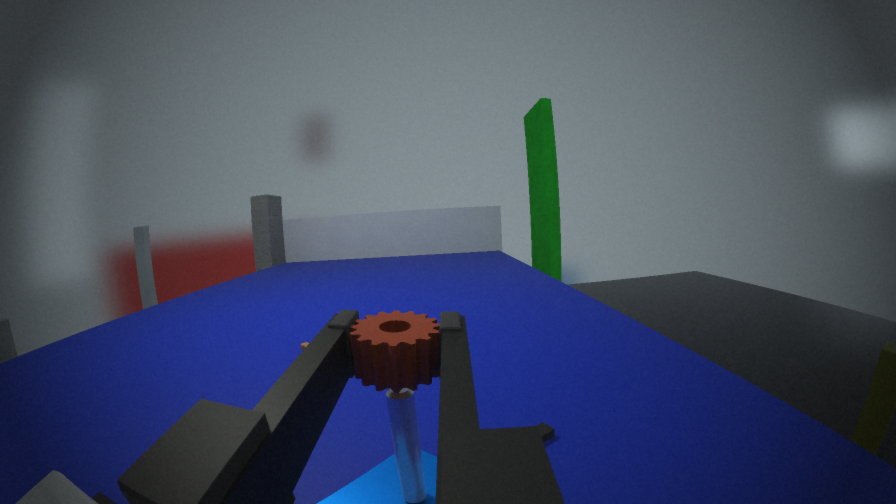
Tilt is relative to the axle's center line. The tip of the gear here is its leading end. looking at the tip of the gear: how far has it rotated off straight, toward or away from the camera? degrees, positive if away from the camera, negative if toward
+5°

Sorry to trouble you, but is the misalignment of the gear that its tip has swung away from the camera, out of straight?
Yes

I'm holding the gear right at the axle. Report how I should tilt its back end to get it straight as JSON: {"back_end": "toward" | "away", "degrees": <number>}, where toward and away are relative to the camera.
{"back_end": "away", "degrees": 5}

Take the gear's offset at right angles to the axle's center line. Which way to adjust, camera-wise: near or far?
Far.

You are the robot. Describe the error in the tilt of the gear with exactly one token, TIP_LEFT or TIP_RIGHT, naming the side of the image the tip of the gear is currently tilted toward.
TIP_LEFT

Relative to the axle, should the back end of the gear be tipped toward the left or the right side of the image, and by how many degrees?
Toward the left side, 2 degrees

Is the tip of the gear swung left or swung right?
It's swung left.
